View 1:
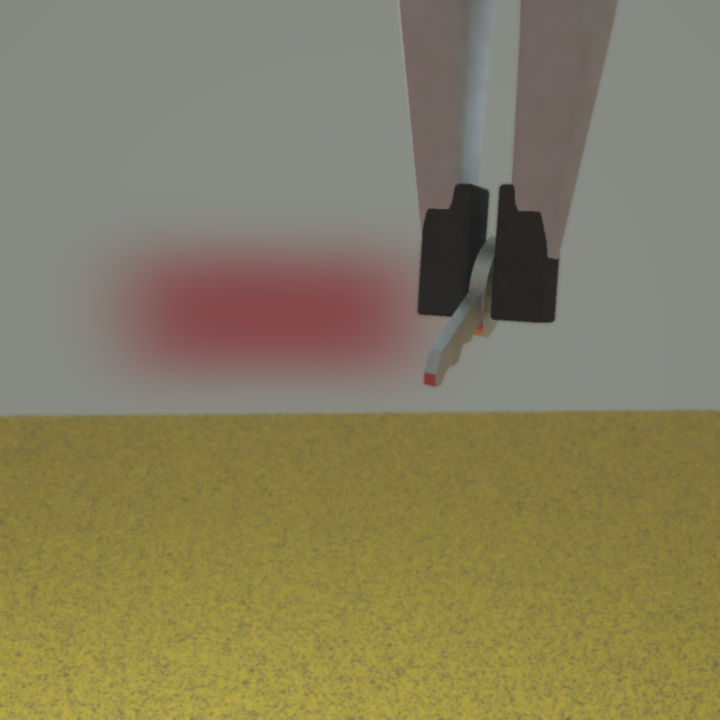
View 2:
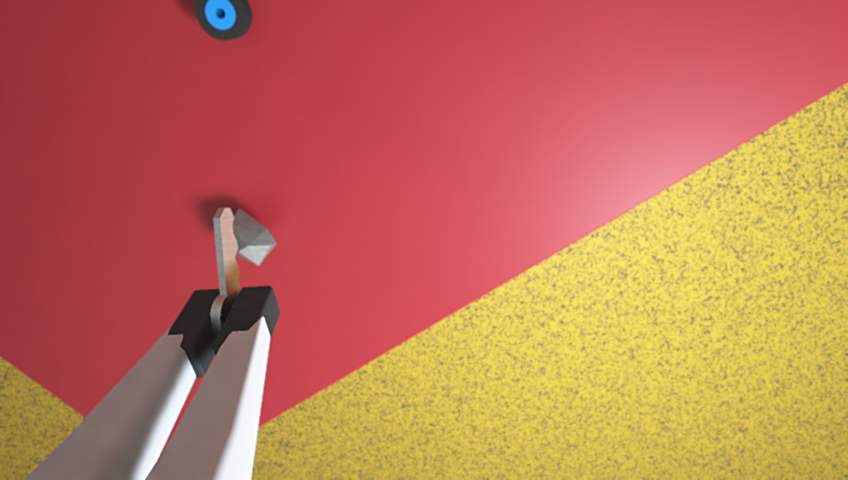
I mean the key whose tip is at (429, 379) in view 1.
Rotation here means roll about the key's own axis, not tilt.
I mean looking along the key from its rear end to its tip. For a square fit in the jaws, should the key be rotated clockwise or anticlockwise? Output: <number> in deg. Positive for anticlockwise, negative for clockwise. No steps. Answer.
-9

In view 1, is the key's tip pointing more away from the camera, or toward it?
toward

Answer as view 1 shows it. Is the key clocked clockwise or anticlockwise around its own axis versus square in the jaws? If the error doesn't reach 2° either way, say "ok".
clockwise

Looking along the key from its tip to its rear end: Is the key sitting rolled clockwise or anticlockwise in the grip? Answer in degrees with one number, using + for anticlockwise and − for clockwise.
-9

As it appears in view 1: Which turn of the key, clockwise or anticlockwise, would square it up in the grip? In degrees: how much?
anticlockwise, 9°
